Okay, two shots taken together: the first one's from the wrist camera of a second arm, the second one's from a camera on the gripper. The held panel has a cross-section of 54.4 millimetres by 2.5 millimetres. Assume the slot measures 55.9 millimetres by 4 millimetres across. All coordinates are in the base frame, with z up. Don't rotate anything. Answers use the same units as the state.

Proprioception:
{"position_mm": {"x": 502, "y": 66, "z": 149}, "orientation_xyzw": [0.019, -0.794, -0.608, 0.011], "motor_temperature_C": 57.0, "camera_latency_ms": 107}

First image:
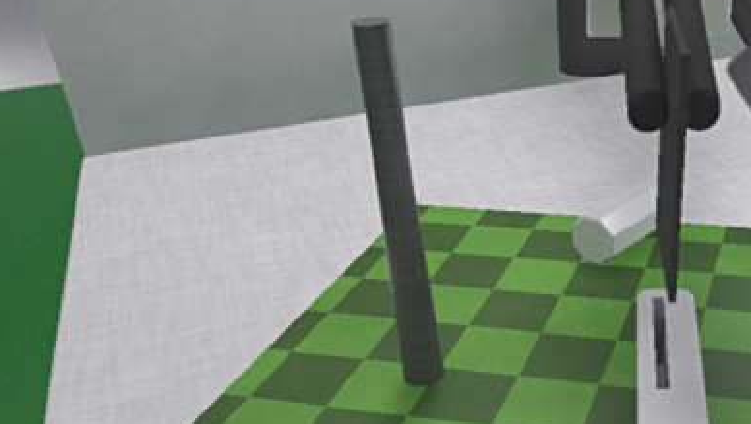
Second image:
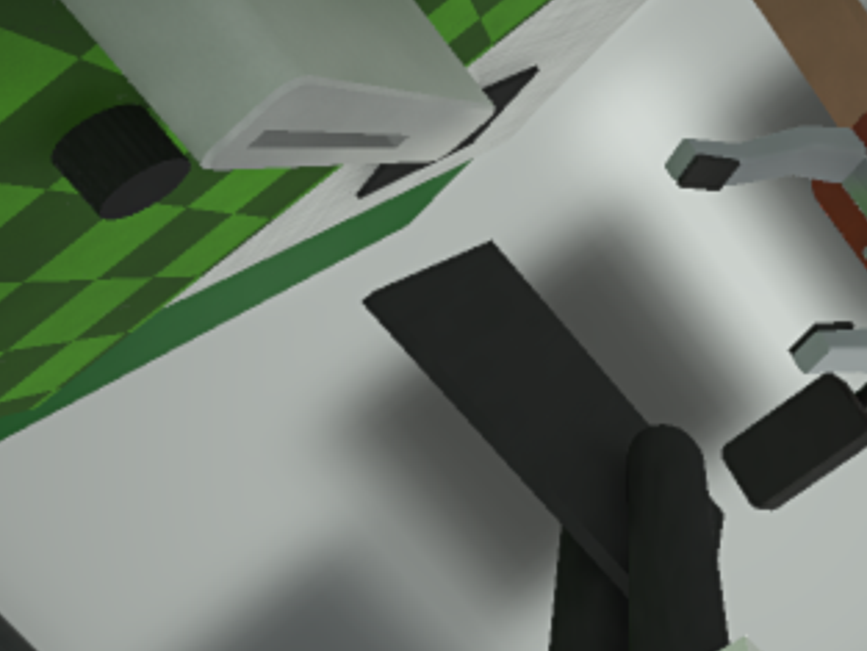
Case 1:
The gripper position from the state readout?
{"x": 502, "y": 66, "z": 149}
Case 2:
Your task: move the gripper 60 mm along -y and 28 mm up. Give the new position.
{"x": 502, "y": 6, "z": 177}
